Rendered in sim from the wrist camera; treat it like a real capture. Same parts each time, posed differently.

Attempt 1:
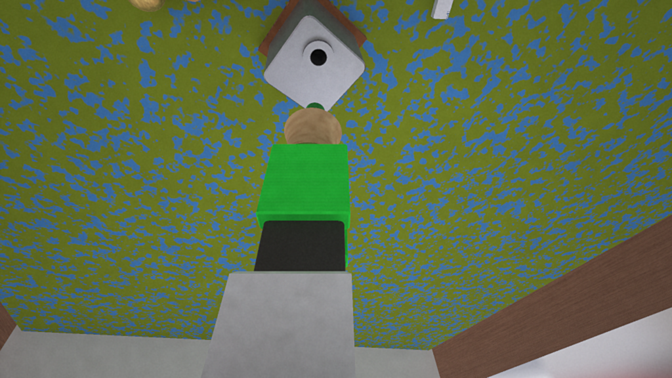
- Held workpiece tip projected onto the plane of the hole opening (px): (311, 57)
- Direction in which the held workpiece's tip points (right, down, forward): [0.00, -0.71, 0.70]

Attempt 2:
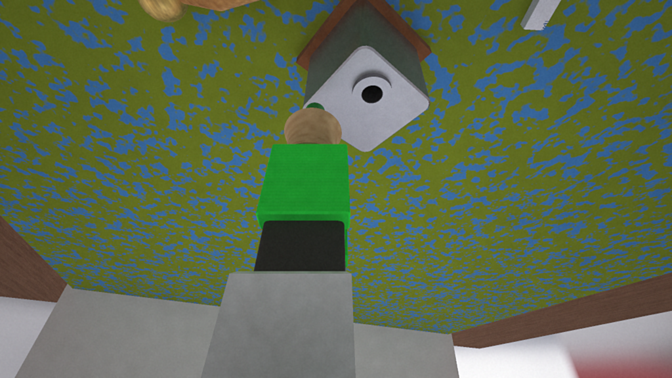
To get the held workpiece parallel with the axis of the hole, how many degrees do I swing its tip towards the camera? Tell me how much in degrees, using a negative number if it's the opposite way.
8
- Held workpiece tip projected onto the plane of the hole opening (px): (316, 96)
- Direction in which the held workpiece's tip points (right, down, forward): [0.00, -0.71, 0.70]

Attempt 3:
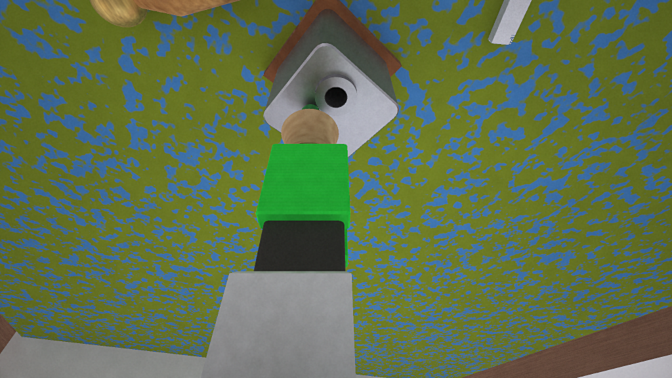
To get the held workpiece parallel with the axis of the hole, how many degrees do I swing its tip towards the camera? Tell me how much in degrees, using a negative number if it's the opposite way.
1
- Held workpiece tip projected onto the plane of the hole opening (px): (310, 112)
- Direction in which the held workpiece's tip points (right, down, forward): [-0.05, -0.70, 0.71]

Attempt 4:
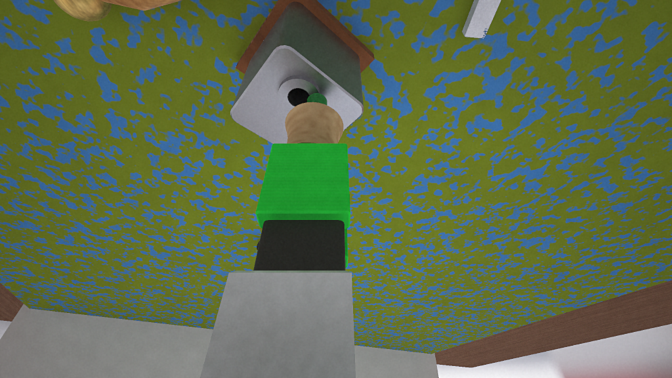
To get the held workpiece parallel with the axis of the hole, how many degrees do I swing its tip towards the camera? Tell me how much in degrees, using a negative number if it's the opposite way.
-1
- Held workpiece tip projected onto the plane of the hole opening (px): (317, 99)
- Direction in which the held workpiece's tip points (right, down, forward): [0.03, -0.78, 0.63]
